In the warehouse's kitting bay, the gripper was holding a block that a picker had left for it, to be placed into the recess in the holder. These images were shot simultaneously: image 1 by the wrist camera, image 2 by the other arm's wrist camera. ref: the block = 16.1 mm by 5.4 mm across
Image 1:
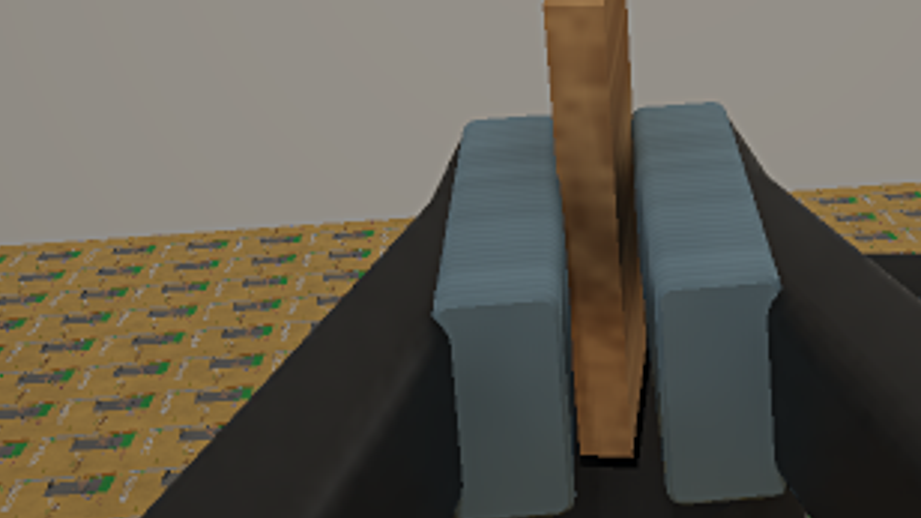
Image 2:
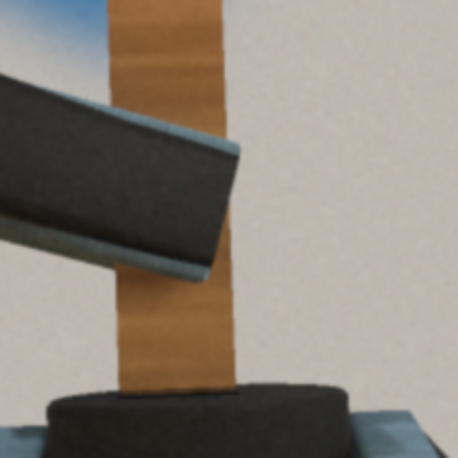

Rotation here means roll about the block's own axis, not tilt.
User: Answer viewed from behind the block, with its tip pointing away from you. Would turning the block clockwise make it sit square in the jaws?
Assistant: No
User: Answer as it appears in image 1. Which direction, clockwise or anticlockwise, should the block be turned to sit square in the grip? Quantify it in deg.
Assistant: 9.3 deg anticlockwise
